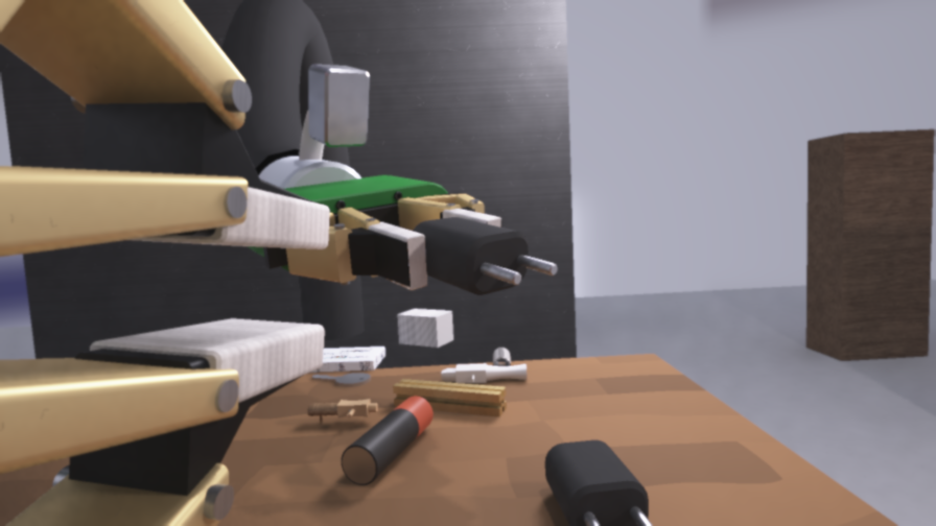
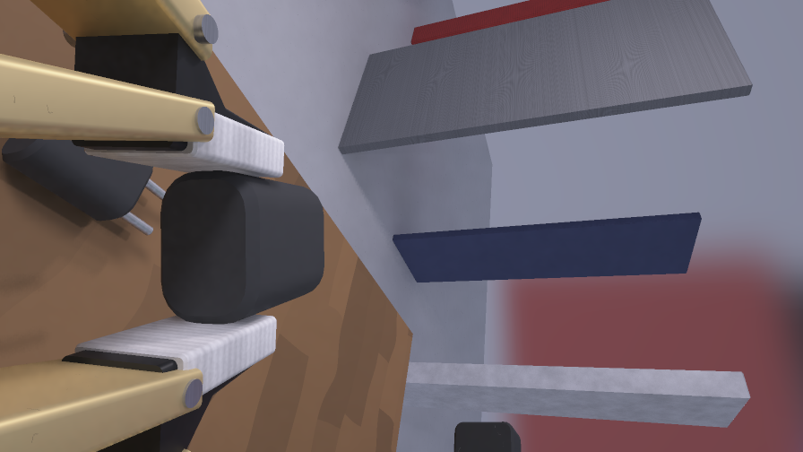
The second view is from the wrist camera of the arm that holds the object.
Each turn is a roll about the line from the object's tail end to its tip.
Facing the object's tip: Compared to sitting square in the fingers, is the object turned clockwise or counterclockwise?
Clockwise

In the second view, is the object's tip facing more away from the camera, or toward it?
Away

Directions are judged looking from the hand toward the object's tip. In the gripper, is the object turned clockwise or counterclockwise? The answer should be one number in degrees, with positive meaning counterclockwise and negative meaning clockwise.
3.2

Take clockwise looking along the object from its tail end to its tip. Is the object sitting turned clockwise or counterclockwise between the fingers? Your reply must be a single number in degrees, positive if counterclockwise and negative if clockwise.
3.2
